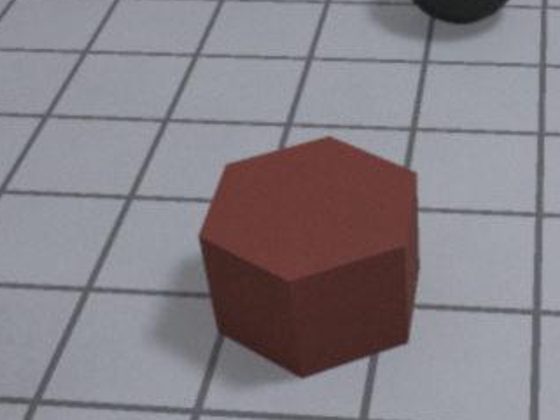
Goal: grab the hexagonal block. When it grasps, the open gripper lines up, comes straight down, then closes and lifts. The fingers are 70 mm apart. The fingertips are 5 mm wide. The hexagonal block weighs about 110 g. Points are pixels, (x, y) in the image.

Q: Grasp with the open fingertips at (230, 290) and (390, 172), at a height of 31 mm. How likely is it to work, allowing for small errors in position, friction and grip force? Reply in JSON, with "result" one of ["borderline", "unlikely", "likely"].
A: {"result": "likely"}
